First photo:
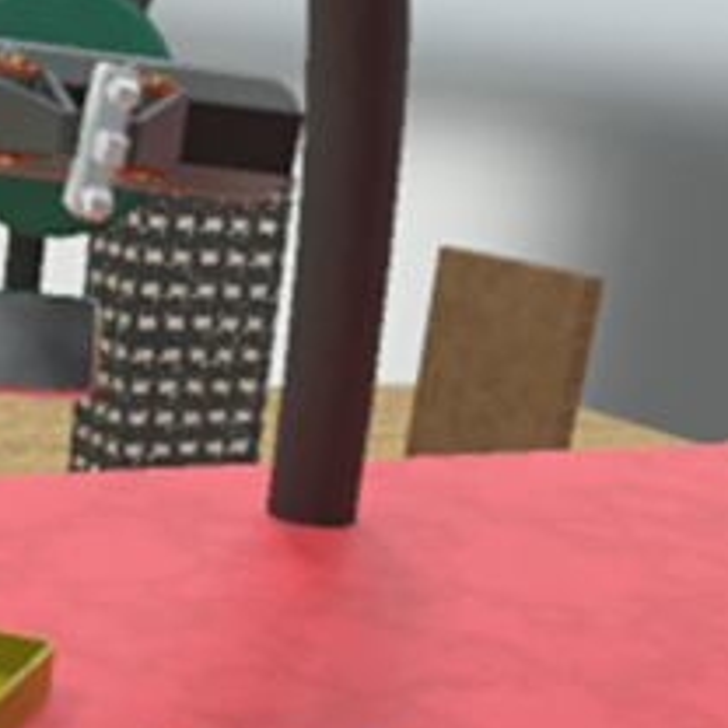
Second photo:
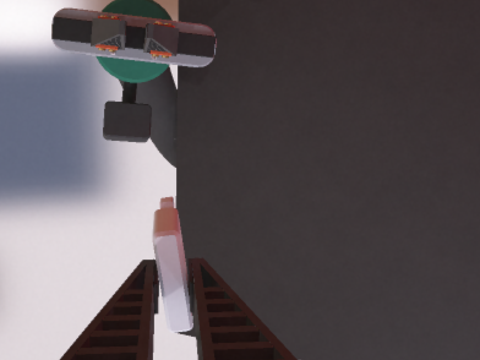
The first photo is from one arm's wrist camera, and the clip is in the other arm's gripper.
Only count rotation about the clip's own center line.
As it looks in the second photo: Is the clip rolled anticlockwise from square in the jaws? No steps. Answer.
Yes

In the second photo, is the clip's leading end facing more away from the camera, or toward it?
Away

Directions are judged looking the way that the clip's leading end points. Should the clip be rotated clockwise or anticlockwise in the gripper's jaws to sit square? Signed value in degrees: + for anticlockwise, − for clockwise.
-7

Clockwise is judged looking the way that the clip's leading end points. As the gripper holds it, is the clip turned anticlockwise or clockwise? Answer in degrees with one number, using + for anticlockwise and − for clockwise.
+7
